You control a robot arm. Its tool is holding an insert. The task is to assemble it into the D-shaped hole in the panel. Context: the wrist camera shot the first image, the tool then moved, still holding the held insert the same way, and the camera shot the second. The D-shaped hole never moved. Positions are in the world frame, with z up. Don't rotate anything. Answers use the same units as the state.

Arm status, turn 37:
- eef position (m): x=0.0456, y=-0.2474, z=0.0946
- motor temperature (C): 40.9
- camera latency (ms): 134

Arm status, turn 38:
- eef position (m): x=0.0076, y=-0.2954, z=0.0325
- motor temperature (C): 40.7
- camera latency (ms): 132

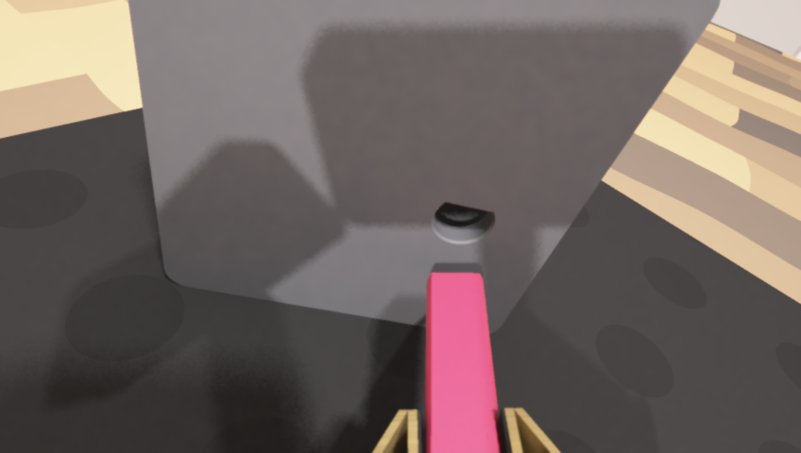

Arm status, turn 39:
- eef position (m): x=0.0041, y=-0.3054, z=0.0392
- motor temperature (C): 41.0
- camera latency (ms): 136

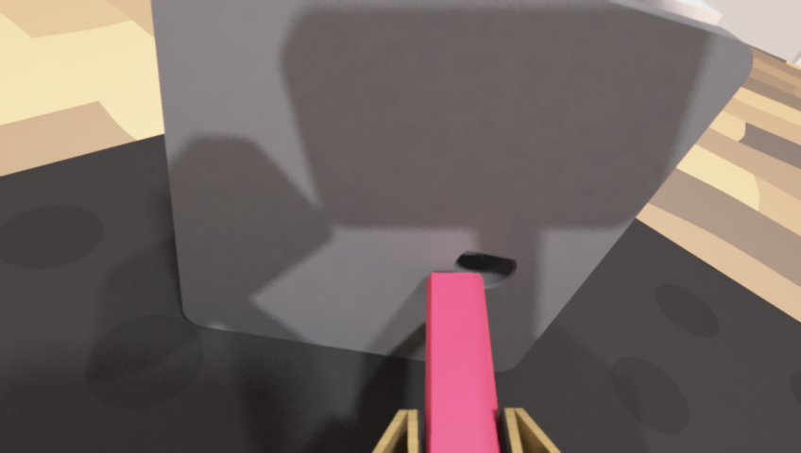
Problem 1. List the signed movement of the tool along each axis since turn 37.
x=-0.0415, y=-0.0580, z=-0.0554
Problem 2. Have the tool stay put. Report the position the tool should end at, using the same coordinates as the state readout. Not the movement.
x=0.0041, y=-0.3054, z=0.0392
